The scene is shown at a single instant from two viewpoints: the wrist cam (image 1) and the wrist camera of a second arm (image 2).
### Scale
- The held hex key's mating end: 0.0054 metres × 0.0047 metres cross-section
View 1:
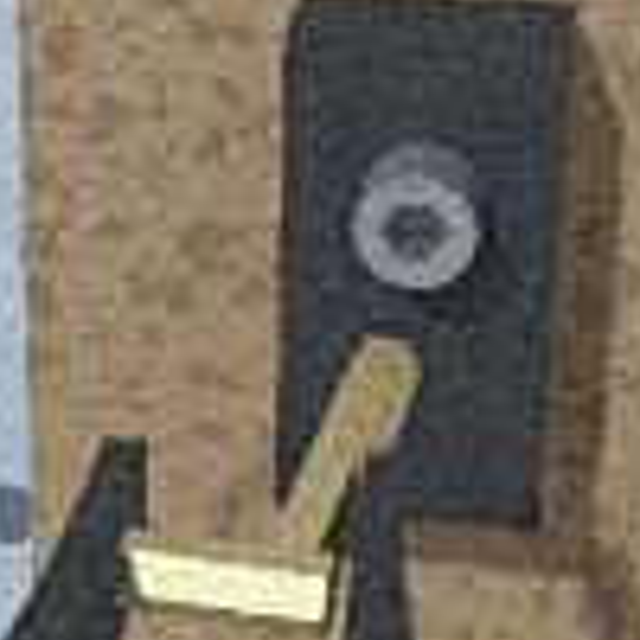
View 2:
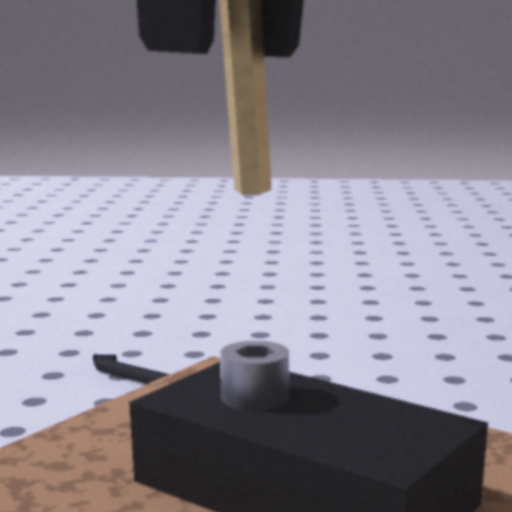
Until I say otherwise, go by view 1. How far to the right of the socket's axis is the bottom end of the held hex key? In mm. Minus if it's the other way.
0.0
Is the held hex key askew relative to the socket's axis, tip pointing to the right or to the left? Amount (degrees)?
6° right
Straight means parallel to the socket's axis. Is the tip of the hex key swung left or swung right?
It's swung right.
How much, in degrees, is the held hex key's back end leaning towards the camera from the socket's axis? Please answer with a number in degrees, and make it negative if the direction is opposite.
-1
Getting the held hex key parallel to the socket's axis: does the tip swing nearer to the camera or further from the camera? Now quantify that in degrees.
1° further
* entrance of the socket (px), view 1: [415, 233]
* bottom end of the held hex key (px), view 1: [387, 364]
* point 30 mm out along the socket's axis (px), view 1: [379, 401]
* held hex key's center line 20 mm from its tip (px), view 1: [330, 497]
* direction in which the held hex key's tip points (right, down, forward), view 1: [0.22, -0.37, 0.90]
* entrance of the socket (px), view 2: [254, 351]
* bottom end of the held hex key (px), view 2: [253, 191]
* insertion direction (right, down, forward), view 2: [-0.01, 0.93, 0.36]
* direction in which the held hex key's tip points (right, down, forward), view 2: [0.05, 0.90, 0.43]
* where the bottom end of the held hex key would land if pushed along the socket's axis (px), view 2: [254, 351]
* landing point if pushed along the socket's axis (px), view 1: [415, 233]
